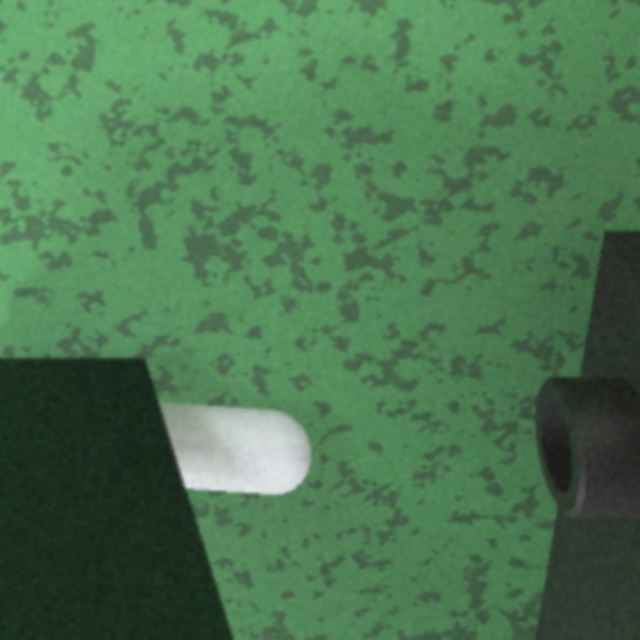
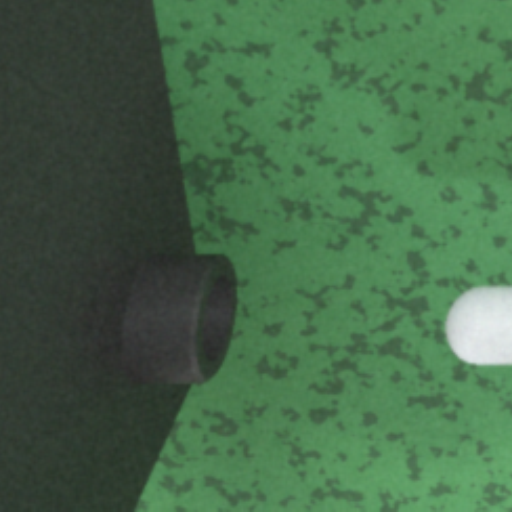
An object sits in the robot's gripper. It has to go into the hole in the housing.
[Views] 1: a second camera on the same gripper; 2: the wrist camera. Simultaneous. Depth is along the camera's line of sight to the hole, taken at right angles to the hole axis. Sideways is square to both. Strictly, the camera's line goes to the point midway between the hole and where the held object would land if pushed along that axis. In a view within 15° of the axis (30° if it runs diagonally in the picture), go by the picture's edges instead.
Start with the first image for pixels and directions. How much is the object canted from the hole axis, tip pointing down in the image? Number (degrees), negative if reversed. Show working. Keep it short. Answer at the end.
Tip at [309, 453]
10 mm back along its center line: [196, 446]
If it were straight, that would be at [196, 453]
The difference has a component of 7.6 px up in the image
At about 12.52 px/mm, that's 7.6 / 12.52 = 0.6 mm
Its rear end leans asin(0.6 / 10) = 3° that way, so its tip points down in the image
Answer: 3
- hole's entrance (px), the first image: [556, 445]
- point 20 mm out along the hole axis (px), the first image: [331, 445]
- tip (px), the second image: [446, 324]
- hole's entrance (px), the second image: [217, 317]
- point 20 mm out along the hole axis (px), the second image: [426, 317]
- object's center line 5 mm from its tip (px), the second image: [499, 324]
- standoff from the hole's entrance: 22.1 mm
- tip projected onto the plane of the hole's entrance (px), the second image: [214, 324]
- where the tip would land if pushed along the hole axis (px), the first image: [559, 453]
